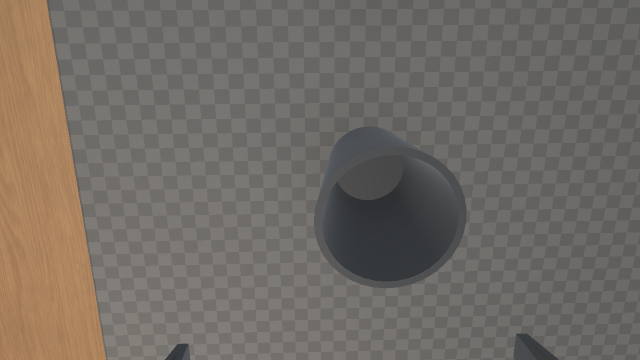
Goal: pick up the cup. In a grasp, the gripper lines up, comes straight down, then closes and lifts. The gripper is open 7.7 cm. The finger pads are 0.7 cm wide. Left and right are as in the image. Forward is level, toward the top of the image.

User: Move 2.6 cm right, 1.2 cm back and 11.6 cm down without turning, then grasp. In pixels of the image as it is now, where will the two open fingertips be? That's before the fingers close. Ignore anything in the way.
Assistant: [302, 211] and [470, 207]

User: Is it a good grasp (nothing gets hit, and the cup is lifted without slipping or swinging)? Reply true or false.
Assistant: true
